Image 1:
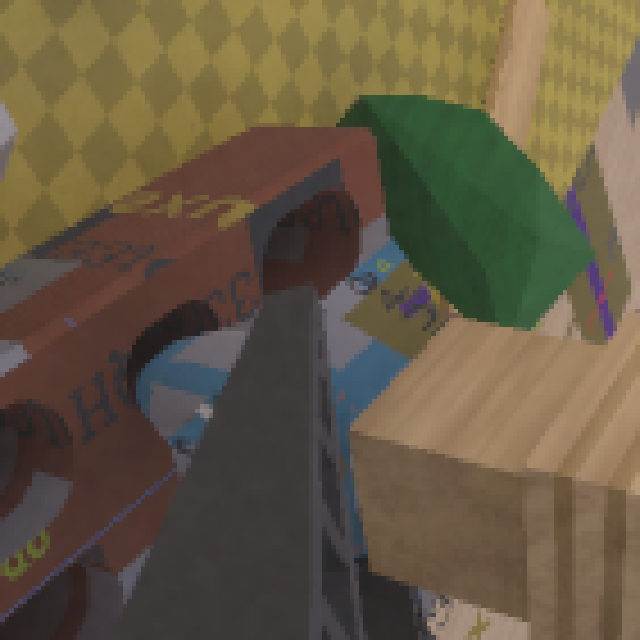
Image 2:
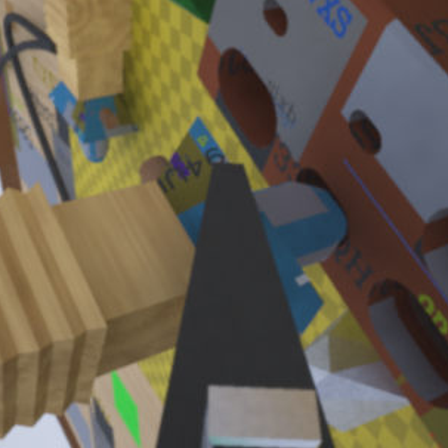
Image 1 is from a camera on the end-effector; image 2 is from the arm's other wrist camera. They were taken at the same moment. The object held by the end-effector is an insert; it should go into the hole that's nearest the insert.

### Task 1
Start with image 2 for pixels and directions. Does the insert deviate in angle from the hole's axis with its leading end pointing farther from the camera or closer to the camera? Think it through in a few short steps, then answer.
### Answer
Leading end at [328, 213]
50 mm back along its center line: [140, 272]
If it were straight, that would be at [138, 278]
The difference has a component of 3.4 px closer to the camera
At about 1.49 px/mm, that's 3.4 / 1.49 = 2.3 mm
Its tail end leans asin(2.3 / 50) = 3° that way, so its leading end points farther from the camera
So: Farther
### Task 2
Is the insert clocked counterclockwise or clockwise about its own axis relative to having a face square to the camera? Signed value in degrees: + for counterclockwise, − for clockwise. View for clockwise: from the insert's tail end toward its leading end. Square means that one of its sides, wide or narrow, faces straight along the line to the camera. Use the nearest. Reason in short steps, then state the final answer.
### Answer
Across its leading end, its midline runs from [313, 192] to [344, 235]
Square to the camera, that would run from [320, 186] to [337, 240]
So it's rolled about 29° counterclockwise
So: +29
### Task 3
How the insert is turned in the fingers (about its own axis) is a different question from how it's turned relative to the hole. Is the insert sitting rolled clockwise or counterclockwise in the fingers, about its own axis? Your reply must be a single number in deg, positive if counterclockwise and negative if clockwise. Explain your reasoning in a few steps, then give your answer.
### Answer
Across its leading end, its midline runs from [313, 192] to [344, 235]
Square in the fingers, that would run from [311, 197] to [346, 230]
So it's rolled about 12° clockwise
So: -12
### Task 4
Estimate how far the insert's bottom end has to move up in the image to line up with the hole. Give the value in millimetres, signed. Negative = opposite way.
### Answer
+2.0
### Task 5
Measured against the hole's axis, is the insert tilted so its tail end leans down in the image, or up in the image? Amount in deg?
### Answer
1 degree up
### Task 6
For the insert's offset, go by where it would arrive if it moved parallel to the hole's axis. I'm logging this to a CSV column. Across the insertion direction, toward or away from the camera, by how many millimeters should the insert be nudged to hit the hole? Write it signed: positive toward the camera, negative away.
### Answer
-2.9
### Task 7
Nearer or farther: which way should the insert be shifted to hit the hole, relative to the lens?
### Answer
Farther
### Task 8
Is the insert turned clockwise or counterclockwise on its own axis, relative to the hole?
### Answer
Counterclockwise
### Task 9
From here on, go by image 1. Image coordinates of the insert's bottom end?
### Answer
[166, 376]
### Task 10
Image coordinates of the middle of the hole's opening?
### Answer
[175, 356]
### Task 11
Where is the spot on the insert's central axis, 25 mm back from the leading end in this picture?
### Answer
[302, 413]
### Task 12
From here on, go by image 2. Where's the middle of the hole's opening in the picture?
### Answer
[320, 207]
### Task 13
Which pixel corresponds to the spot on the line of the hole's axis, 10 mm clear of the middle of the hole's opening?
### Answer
[287, 218]
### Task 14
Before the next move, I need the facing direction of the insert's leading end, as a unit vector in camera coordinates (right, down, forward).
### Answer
[0.85, -0.23, 0.48]
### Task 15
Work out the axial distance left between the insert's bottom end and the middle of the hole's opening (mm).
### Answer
0.4
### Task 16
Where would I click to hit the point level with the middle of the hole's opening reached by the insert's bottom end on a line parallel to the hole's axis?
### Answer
[330, 213]
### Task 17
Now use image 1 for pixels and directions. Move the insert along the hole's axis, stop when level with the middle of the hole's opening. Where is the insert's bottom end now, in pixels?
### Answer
[164, 376]
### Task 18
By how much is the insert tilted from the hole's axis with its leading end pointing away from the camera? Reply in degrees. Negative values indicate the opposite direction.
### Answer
-2
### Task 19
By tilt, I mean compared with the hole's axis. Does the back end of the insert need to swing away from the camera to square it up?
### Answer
No
